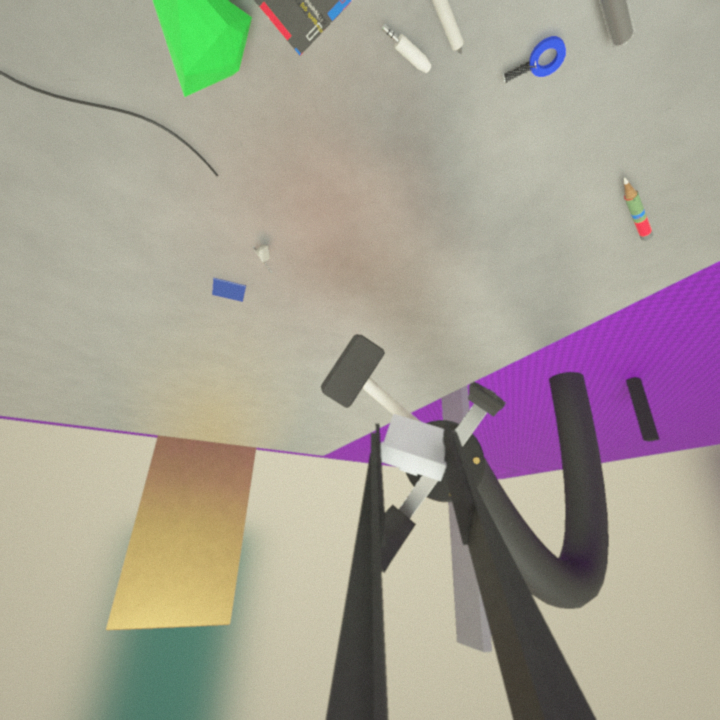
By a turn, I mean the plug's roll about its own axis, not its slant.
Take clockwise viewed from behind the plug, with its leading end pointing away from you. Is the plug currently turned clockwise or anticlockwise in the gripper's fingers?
clockwise
